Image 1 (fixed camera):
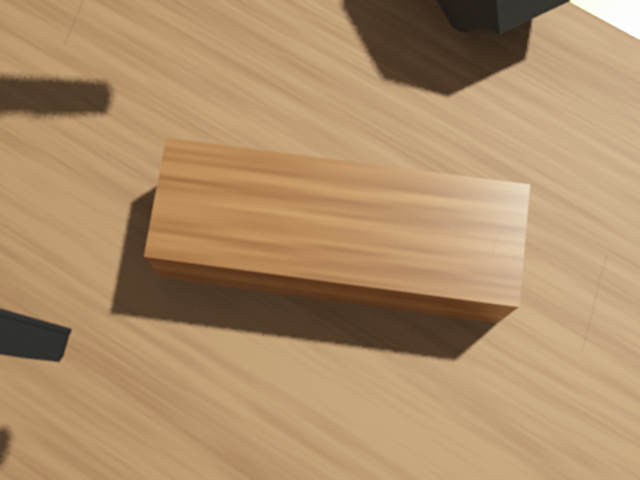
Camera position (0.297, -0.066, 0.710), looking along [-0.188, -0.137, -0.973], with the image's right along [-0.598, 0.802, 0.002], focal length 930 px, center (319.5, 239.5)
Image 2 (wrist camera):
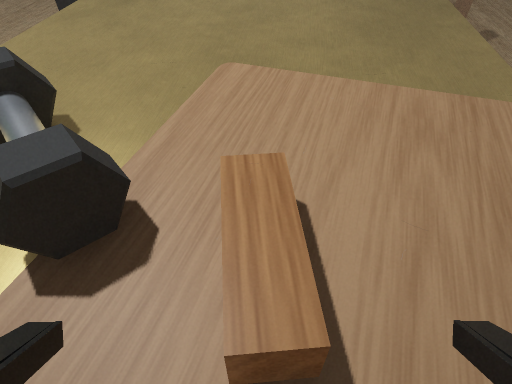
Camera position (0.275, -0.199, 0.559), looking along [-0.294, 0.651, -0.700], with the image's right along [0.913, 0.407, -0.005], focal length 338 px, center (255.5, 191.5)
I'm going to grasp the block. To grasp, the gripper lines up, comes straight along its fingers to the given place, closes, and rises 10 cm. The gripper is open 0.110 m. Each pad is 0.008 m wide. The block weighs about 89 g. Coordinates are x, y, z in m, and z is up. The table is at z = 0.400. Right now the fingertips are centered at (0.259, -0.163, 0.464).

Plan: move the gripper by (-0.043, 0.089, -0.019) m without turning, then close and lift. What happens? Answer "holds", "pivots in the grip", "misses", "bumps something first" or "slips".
misses

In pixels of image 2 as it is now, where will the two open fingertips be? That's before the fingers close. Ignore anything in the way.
(149, 163) and (355, 162)

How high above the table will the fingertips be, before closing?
0.044 m
